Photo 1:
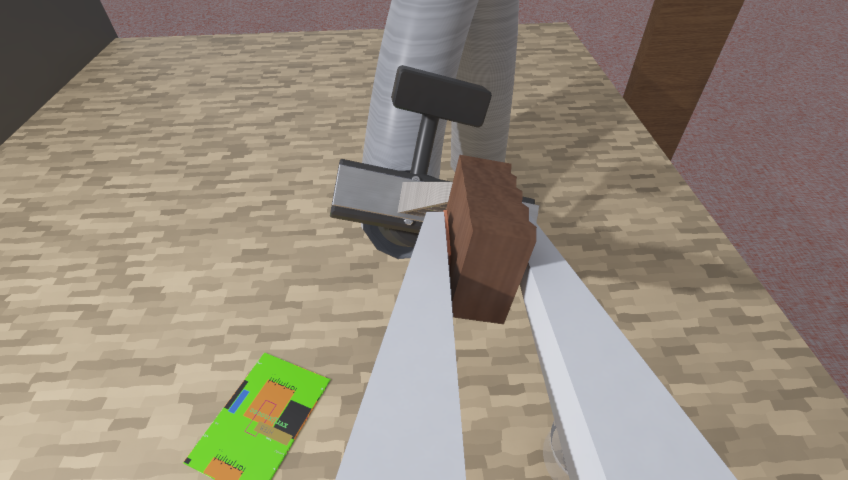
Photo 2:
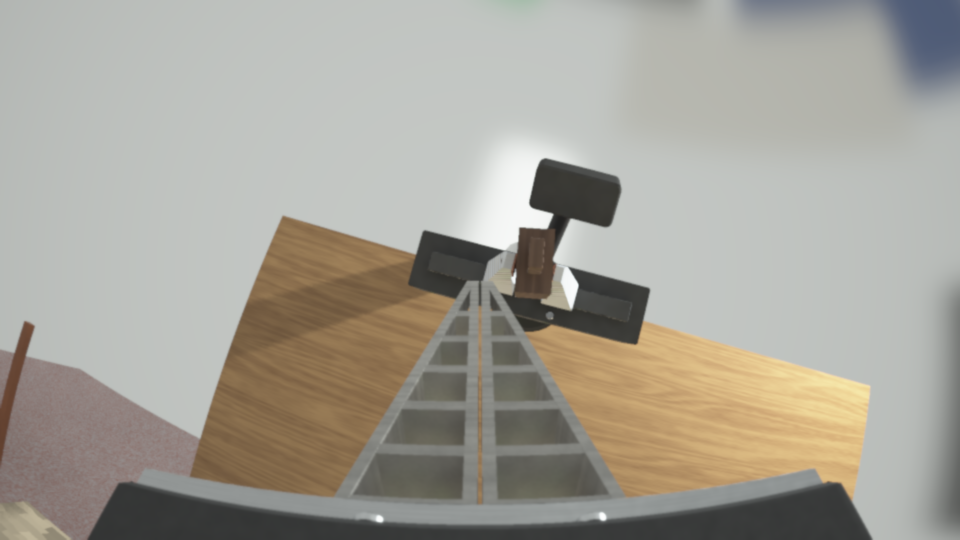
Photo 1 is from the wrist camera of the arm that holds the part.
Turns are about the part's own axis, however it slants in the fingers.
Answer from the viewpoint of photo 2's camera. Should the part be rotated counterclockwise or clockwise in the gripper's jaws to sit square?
clockwise
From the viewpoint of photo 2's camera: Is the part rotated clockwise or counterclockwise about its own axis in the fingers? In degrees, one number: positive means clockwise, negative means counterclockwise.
-11
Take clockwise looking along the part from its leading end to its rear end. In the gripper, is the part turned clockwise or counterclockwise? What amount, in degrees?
counterclockwise, 11 degrees
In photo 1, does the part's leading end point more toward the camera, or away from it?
away
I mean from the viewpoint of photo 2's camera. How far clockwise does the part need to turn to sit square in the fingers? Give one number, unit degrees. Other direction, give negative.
11
